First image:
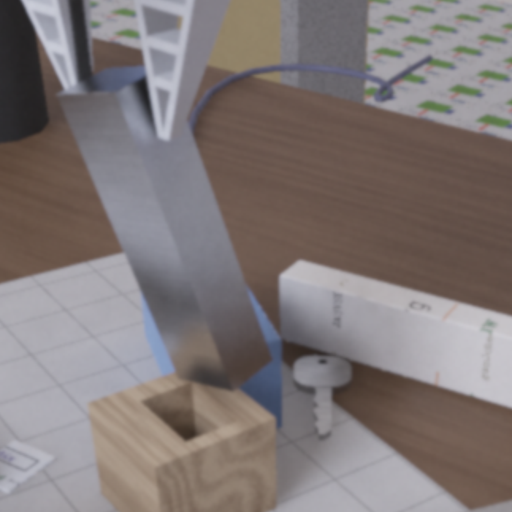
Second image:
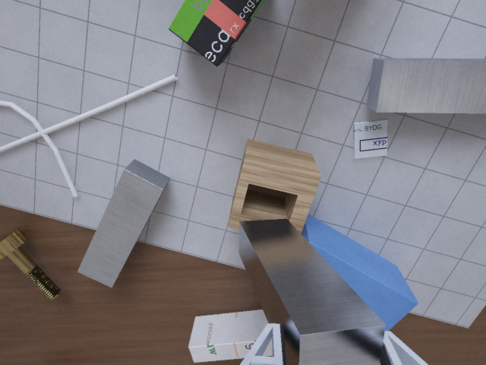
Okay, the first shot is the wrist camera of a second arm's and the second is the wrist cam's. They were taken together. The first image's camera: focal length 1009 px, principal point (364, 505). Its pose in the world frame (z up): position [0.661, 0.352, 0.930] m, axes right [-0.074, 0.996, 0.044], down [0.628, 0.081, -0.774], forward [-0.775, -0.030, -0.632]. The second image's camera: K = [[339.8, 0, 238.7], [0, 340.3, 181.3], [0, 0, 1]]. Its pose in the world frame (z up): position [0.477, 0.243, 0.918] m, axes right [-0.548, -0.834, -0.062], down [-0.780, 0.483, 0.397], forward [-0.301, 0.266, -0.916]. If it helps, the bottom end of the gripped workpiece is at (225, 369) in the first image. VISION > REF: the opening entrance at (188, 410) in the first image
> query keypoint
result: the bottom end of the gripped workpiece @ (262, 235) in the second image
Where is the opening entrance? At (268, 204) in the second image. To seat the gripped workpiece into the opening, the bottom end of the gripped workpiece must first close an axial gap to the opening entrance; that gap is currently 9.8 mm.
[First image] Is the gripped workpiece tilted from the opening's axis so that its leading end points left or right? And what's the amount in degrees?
16.6° right
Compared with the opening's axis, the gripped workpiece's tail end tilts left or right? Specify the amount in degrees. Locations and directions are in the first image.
16.6° left
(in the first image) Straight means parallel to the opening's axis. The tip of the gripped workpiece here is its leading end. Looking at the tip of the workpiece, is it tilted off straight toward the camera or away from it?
Toward
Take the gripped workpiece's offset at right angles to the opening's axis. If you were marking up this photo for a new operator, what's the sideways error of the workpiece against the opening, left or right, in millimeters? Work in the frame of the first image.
Right, 12.1 mm
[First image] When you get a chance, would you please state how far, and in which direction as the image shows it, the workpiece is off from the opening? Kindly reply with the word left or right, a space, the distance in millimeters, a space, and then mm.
right 12.1 mm
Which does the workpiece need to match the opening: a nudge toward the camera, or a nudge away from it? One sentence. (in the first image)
It needs a nudge toward the camera.
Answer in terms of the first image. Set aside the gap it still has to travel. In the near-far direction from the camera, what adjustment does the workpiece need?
Move it nearer the camera.
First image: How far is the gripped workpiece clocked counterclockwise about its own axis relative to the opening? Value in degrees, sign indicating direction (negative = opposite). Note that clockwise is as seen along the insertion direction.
11.6
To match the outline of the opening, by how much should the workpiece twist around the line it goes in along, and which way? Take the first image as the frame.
Clockwise, 11.6°.
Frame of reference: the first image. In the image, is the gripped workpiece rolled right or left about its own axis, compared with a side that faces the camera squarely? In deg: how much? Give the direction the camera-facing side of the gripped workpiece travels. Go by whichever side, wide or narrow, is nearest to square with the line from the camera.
34.4° right
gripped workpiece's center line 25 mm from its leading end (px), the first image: (197, 299)
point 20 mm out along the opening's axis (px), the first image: (184, 355)
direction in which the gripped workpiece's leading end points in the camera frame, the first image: [0.25, 0.77, 0.59]
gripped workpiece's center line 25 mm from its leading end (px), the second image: (276, 256)
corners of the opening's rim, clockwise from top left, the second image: (248, 183), (298, 195), (287, 225), (240, 214)
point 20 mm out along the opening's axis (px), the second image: (269, 223)
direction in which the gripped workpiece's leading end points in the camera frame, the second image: [-0.19, -0.24, 0.95]
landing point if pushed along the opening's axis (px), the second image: (262, 226)
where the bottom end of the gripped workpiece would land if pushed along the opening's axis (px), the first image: (226, 396)
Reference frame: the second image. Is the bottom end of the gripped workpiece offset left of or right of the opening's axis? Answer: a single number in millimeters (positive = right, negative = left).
-3.7
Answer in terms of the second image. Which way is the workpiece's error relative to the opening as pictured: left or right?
Left
